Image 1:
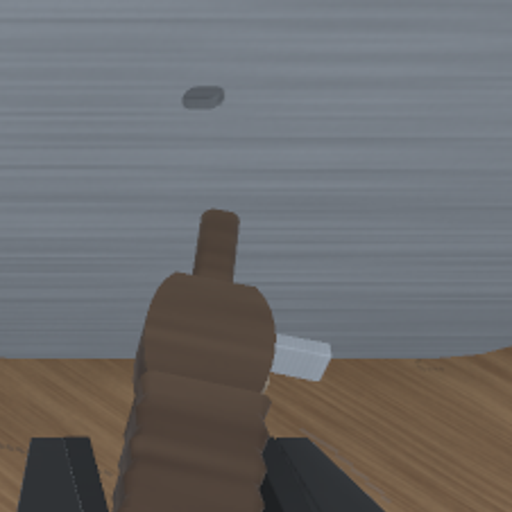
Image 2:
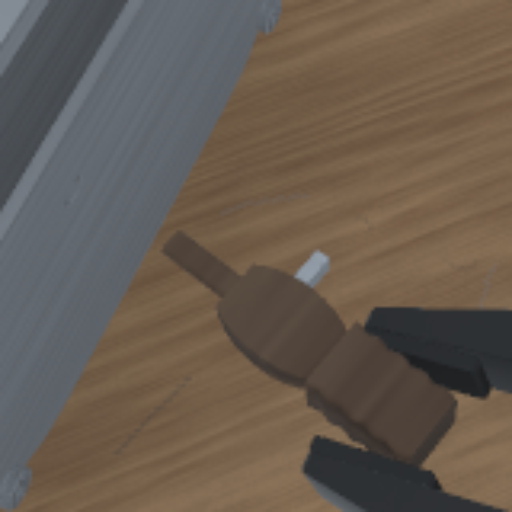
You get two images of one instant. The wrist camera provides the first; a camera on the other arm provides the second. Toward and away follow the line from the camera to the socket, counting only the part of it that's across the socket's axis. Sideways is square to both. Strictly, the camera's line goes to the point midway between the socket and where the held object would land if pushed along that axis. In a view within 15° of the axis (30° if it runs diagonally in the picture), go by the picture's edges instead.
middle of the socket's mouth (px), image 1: [203, 98]
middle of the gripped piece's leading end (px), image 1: [220, 219]
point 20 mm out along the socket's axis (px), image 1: [245, 235]
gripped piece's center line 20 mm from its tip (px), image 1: [201, 365]
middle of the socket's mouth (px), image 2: [73, 191]
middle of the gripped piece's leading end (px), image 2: [171, 241]
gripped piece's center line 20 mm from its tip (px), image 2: [292, 333]
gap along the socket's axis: 13.0 mm
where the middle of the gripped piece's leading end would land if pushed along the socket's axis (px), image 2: [79, 205]
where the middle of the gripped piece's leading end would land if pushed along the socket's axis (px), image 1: [195, 134]

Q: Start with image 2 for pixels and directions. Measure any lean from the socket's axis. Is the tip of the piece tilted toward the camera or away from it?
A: away

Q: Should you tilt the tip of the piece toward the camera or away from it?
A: toward

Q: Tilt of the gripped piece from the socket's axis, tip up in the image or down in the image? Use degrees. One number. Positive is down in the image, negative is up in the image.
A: -14

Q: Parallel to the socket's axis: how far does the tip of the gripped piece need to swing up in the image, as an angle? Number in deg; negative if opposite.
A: -14

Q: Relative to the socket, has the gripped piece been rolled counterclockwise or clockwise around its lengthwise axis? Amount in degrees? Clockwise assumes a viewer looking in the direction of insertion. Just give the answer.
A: 0°

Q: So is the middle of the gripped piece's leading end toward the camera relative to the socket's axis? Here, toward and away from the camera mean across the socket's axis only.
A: no

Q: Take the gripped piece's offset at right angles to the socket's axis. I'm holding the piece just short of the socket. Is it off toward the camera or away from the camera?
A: It's off away from the camera.

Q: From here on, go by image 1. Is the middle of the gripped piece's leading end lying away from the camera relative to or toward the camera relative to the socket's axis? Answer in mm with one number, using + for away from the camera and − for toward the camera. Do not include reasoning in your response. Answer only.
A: 4.0
